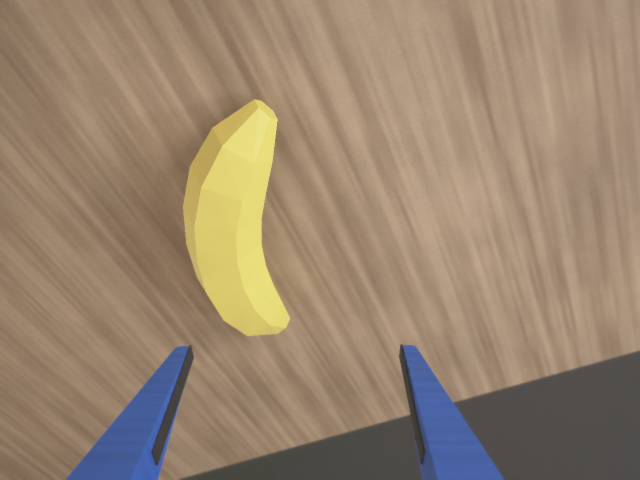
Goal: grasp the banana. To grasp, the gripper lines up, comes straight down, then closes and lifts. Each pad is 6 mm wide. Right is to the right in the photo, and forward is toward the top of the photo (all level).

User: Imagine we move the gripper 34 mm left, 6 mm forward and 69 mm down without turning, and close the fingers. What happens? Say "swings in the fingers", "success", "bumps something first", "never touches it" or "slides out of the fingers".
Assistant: success

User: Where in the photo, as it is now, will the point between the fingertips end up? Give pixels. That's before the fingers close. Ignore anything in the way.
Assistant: (230, 231)

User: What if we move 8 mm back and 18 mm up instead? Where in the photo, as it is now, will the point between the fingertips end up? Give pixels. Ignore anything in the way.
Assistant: (293, 411)

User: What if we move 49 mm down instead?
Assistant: (301, 265)

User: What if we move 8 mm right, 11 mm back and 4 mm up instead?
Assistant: (319, 381)

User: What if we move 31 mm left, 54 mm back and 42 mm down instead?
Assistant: (238, 367)

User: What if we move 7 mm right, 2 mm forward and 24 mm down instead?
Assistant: (317, 299)

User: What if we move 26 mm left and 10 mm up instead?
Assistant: (212, 373)

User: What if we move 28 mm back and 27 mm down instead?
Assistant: (301, 351)

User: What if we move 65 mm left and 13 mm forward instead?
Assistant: (91, 319)
